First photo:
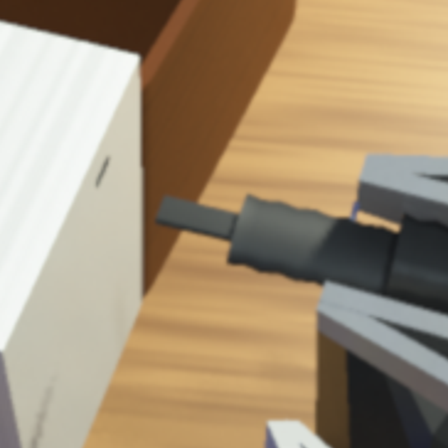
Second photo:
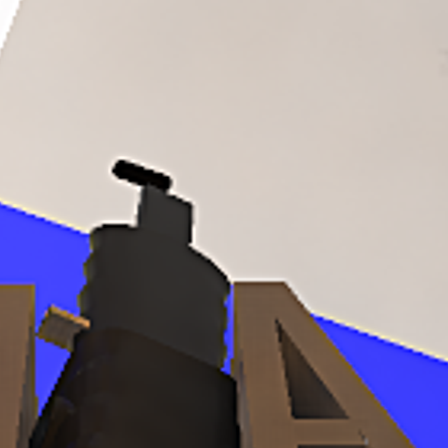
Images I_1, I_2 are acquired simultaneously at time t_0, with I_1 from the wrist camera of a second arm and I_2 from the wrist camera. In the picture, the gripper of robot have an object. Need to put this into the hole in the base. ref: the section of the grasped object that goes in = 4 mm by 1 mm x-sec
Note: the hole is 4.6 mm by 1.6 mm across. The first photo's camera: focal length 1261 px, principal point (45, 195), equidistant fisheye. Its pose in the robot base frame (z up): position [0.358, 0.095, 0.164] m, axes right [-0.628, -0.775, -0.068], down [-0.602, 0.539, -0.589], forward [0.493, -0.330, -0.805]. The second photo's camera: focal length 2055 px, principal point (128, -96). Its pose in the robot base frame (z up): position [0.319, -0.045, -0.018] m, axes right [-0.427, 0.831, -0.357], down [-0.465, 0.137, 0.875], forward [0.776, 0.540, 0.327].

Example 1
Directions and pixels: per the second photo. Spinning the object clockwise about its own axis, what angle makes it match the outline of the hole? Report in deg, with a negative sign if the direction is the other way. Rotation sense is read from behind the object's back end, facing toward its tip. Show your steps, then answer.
Across its tip, its midline runs from (141, 187) to (193, 210)
Matched to the hole, that would run from (140, 189) to (193, 209)
So it's rolled about 3° clockwise
So: -3
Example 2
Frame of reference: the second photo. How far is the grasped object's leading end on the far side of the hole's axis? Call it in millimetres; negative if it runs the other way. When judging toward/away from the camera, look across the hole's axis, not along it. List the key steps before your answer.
The second photo: tip at (167, 199), hole at (142, 176)
The first photo: tip at (159, 209), hole at (102, 172)
Let g be the gap along the axis, d the offset away from the second photo's camera, and s the offset to the right in the second photo
s ≈ 1.9 mm
In the second photo it looks 1.5 mm out along the axis: 0.46 g + 0.89 d - 0.01 s = 1.5
In the first photo it looks 7.5 mm out along the axis: 0.97 g - 0.22 d - 0.07 s = 7.5
Solving: g = 7.4 mm, d = -2.1 mm
So: -2.1
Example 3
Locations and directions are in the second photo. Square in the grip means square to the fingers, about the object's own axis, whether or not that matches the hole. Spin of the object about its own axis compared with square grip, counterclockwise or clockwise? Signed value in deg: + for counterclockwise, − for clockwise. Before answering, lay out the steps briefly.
Across its tip, its midline runs from (141, 187) to (193, 210)
Square in the fingers, that would run from (138, 198) to (195, 200)
So it's rolled about 25° clockwise
So: -25
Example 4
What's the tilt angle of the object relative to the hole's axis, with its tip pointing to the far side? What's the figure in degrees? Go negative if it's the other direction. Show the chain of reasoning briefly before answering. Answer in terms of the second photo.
If it were straight, the object would be seen about 28° from end-on
It's seen about 28° from end-on
Its back end leans 28 - 28 = 0°
So: 0
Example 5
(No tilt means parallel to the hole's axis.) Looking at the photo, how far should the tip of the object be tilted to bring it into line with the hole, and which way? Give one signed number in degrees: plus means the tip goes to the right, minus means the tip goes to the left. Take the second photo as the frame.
-2°
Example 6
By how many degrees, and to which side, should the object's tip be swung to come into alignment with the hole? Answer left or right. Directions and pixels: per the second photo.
2 degrees, left
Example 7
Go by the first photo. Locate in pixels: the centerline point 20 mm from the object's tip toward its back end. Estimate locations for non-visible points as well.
(330, 250)
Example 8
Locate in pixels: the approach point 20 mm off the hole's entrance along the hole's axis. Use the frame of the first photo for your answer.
(270, 218)
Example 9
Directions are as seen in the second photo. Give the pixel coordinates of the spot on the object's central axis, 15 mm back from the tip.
(154, 309)
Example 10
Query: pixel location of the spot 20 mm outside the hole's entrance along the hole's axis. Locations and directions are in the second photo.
(133, 319)
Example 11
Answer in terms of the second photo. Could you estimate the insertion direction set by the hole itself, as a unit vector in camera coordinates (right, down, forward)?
[0.03, -0.34, 0.94]
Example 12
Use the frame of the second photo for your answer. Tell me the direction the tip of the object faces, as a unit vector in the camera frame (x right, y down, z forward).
[0.07, -0.33, 0.94]
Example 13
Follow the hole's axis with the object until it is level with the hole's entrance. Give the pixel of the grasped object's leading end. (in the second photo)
(168, 152)
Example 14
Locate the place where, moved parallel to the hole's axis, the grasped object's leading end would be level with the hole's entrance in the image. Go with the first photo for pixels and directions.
(99, 192)
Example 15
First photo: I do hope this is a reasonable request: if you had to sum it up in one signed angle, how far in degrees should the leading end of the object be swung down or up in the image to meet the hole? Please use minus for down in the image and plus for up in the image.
+2°
